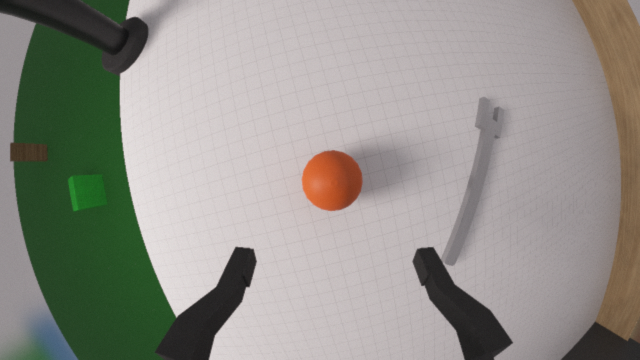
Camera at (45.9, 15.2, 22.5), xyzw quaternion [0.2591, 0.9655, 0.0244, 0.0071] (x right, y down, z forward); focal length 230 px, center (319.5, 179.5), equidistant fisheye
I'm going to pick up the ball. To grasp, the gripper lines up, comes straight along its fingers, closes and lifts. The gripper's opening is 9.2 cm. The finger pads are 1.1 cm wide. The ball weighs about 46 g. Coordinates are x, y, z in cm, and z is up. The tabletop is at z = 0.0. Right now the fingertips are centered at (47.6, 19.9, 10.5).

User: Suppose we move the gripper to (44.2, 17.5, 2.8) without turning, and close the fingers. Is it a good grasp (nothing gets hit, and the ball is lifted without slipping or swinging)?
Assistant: Yes

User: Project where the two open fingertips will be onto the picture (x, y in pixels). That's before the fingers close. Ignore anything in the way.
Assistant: (297, 180) and (400, 182)

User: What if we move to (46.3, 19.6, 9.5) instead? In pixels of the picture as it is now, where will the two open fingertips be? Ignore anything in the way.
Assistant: (274, 235) and (422, 234)

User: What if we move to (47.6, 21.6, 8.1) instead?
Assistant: (278, 262) and (410, 261)

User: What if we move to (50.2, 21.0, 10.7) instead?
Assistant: (231, 286) and (384, 291)

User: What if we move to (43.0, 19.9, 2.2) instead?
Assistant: (323, 197) and (419, 197)

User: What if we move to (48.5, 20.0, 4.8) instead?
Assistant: (266, 235) and (379, 237)

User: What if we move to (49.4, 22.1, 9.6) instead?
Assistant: (254, 288) and (397, 289)

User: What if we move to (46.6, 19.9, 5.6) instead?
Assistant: (283, 226) and (401, 226)

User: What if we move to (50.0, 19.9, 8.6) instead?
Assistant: (234, 259) and (372, 263)
